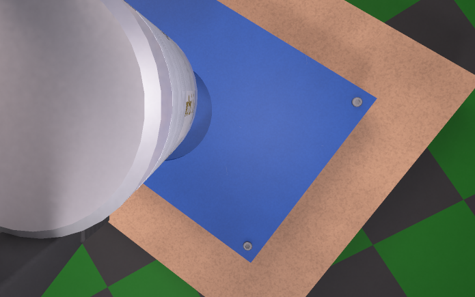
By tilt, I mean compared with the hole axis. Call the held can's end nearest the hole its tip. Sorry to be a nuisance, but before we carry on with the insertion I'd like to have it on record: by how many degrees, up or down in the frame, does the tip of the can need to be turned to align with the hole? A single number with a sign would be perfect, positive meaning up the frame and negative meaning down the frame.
-5°
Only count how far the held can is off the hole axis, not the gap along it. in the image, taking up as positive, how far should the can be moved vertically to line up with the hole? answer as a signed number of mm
-2.4 mm
